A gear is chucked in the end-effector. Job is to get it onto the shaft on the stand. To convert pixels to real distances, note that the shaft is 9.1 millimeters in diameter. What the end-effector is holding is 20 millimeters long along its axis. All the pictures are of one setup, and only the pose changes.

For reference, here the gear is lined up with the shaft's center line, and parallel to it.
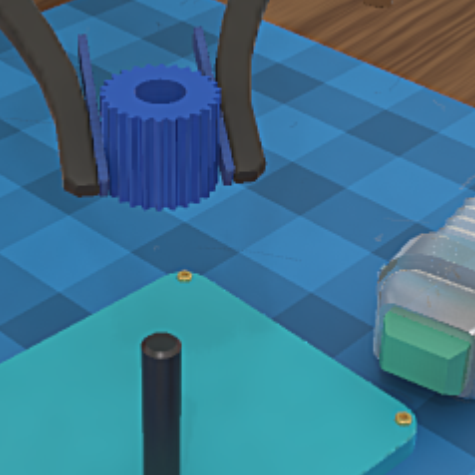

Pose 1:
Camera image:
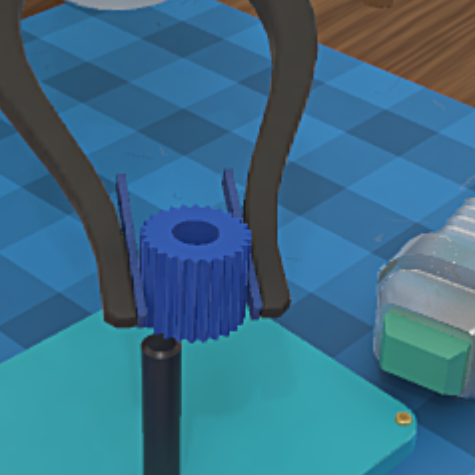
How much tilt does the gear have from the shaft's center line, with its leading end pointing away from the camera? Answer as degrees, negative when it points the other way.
-3.5

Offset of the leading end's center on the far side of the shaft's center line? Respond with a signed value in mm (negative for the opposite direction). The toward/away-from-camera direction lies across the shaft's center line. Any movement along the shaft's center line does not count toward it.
0.4

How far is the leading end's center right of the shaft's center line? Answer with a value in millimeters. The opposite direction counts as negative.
6.7
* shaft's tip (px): [161, 341]

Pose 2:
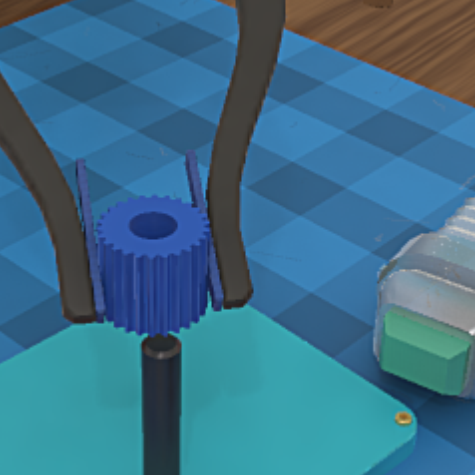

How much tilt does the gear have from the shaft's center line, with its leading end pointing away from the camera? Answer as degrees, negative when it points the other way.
0.0

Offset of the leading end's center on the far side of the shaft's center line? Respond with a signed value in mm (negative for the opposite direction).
-0.5

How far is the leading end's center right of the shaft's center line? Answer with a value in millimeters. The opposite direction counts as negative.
-1.6
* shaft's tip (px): [161, 341]

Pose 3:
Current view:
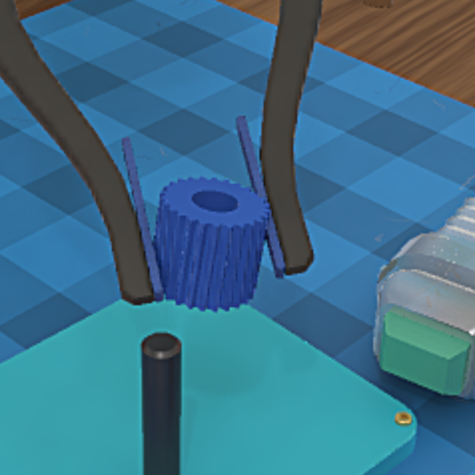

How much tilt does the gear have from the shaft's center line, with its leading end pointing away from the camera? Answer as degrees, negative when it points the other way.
-7.1

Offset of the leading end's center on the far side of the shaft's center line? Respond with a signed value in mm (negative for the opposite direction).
3.5

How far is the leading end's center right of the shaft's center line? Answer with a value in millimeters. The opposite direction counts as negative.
8.9
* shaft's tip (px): [161, 341]

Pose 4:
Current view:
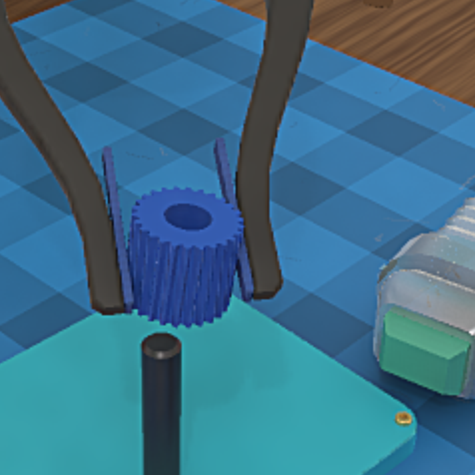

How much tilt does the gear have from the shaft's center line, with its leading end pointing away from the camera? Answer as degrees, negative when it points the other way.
-0.8

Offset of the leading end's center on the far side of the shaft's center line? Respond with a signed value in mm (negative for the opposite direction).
0.5

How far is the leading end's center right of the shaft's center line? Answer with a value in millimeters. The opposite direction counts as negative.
3.3
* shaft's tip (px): [161, 341]

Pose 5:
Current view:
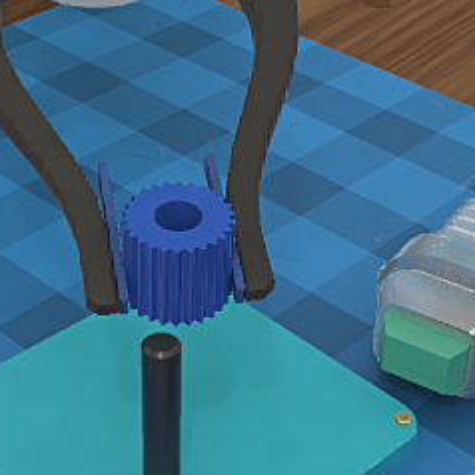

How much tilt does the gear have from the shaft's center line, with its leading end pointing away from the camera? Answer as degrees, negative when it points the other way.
4.9

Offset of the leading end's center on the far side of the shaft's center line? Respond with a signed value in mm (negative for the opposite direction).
0.5

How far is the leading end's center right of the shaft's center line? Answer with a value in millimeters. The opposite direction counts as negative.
3.4
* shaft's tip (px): [161, 341]
